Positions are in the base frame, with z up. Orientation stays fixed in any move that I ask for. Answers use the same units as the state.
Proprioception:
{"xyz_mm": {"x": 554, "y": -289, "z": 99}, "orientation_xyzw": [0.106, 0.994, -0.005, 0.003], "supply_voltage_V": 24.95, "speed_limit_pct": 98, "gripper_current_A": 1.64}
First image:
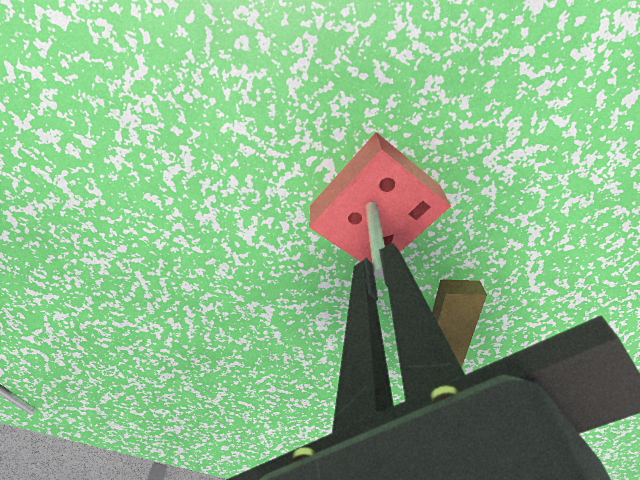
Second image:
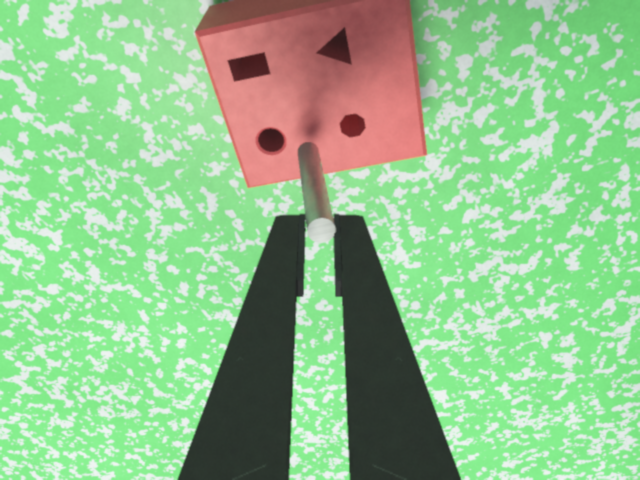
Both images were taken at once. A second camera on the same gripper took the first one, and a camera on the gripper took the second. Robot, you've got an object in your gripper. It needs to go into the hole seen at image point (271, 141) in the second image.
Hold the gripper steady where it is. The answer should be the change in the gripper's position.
{"x": 0, "y": 0, "z": 0}
